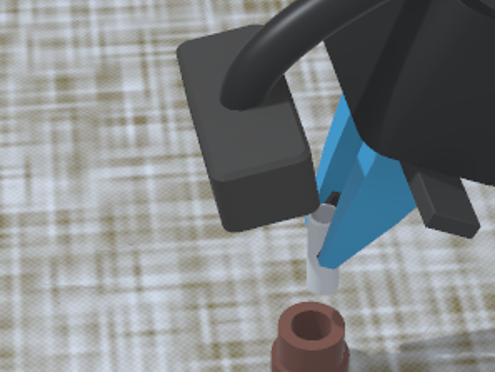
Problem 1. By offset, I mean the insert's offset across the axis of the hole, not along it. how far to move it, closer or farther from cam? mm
closer, 5.1 mm
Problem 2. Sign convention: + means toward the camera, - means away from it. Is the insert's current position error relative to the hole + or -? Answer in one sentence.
The error is -.
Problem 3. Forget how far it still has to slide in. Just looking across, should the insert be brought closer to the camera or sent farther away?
closer
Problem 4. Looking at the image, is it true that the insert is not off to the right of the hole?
No
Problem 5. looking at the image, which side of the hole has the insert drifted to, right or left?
right
